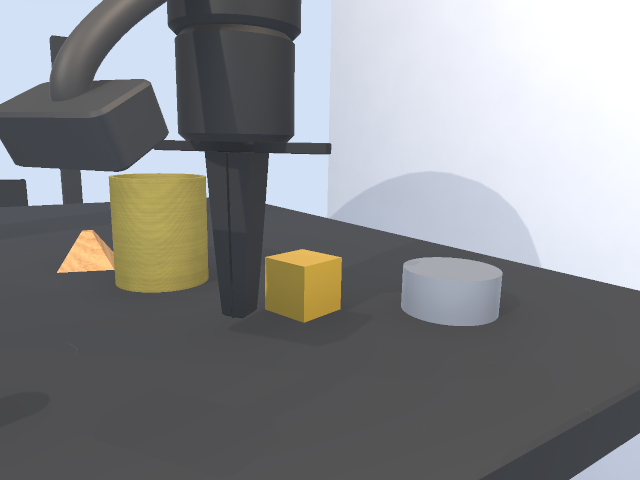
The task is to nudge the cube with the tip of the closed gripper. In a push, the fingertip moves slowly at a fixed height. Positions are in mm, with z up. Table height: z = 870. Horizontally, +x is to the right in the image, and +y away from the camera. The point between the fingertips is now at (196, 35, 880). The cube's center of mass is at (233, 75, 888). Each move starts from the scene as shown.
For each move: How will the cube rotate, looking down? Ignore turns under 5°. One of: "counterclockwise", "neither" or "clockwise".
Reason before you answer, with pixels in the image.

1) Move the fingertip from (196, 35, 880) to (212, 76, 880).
Center of mass: (303, 283)
Path: (239, 313) to (272, 293)
Looking along the push, its line passes 20 mm left of the center of mass.
Pushing on the left turns it clockwise.
Answer: clockwise

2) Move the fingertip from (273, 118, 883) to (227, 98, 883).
Center of mass: (303, 283)
Path: (357, 275) to (296, 281)
Looking along the push, its line passes 23 mm right of the center of mass.
Pushing on the right turns it counterclockwise.
Answer: counterclockwise

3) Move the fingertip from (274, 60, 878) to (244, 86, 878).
Center of mass: (303, 283)
Path: (364, 305) to (319, 293)
Looking along the push, its line passes 16 mm right of the center of mass.
Pushing on the right turns it counterclockwise.
Answer: counterclockwise

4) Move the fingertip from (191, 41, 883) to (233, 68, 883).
Center of mass: (303, 283)
Path: (233, 305) to (302, 293)
Looking along the push, its line passes 6 mm right of the center of mass.
Pushing on the right turns it counterclockwise.
Answer: counterclockwise

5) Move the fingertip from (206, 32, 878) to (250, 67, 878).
Center of mass: (303, 283)
Path: (256, 319) to (328, 301)
Looking along the push, its line passes 17 mm right of the center of mass.
Pushing on the right turns it counterclockwise.
Answer: counterclockwise
